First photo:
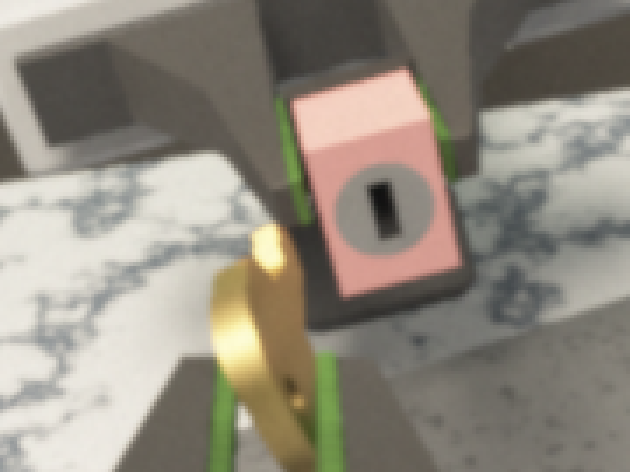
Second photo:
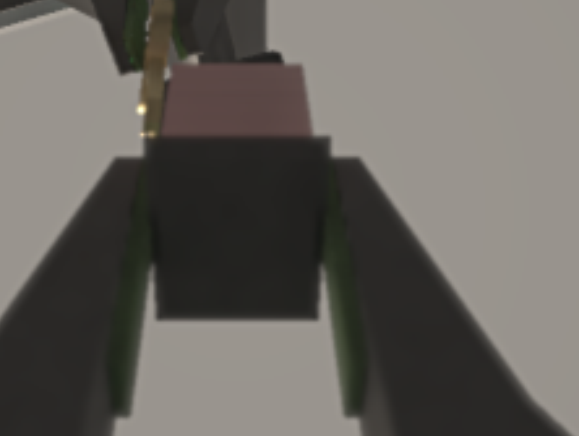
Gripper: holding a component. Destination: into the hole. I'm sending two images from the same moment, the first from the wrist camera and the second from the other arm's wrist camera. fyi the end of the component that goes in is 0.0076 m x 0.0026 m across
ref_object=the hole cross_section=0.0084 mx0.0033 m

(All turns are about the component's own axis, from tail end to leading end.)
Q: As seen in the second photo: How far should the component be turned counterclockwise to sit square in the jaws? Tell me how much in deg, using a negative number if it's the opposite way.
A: +27
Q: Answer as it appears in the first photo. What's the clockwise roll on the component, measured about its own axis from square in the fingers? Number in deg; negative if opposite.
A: -27
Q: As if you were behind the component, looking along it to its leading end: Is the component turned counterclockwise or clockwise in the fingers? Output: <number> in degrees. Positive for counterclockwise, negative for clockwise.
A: +27
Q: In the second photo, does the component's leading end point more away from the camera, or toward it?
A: Toward
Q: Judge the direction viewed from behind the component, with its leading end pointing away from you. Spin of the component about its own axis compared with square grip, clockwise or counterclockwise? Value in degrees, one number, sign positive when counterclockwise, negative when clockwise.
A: +27
